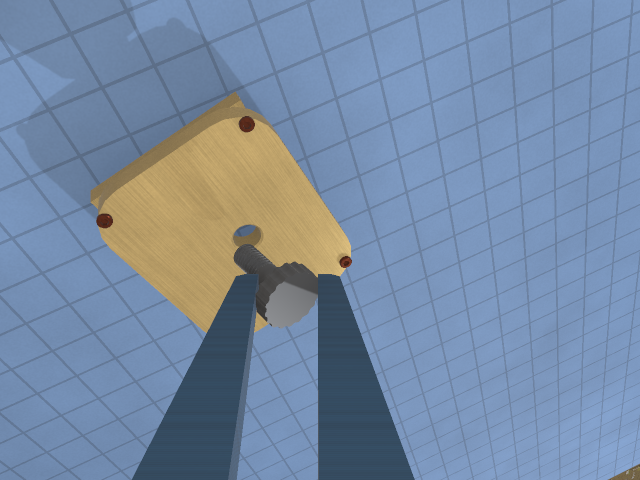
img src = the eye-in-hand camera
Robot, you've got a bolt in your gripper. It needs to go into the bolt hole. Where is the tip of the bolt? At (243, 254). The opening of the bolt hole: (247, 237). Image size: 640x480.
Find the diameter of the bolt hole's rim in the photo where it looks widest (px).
29 px

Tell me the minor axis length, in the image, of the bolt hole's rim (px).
23 px

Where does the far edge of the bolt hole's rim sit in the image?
(251, 248)

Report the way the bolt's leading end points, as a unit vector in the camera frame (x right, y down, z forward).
[-0.61, -0.47, 0.64]

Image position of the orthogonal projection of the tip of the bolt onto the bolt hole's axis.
(253, 253)

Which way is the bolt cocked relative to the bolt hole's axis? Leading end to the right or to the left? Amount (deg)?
Left, 19°

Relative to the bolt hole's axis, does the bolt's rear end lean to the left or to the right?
Right

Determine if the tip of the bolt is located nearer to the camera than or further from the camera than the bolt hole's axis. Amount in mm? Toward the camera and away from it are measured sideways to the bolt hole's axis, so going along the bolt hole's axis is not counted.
Nearer, 1 mm

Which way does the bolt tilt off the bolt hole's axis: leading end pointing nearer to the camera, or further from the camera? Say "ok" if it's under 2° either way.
Nearer

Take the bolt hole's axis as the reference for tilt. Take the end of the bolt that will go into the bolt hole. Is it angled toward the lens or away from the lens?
Toward the lens

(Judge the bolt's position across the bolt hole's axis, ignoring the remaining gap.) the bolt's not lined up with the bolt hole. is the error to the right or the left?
to the left

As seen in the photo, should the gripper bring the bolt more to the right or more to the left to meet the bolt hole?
It should bring it more to the right.
